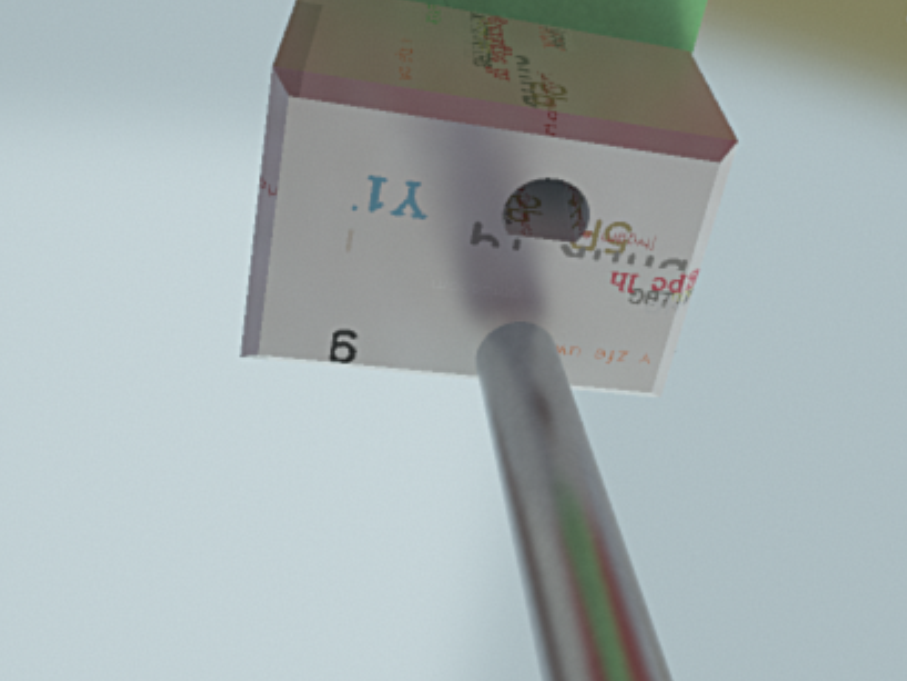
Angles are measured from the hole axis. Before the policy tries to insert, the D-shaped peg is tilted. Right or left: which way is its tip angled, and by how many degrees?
Left, 5.2 degrees
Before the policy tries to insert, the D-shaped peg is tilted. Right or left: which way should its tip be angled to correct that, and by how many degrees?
Right, 5.2 degrees
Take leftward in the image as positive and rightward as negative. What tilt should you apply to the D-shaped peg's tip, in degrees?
-5.2°
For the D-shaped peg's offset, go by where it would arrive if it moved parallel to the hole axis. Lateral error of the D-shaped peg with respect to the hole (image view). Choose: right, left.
Left
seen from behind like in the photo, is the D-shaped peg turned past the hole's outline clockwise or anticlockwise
anticlockwise
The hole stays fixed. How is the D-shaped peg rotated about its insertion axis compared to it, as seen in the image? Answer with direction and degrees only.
counterclockwise 16.2 degrees
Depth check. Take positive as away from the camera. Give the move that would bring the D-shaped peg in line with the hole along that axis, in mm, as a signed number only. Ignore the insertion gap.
-13.2
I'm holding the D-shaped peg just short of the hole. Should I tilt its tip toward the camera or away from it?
Toward the camera.
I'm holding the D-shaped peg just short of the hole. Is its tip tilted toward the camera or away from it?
Away from the camera.
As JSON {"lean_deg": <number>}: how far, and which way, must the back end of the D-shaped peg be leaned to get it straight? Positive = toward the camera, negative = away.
{"lean_deg": -6.5}
